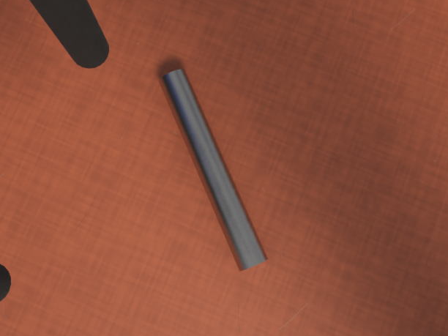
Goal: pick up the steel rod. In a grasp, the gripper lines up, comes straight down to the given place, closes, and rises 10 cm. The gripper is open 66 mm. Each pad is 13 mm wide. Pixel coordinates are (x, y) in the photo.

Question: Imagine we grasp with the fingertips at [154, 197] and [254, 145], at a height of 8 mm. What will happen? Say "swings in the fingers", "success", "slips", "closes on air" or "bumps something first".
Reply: success
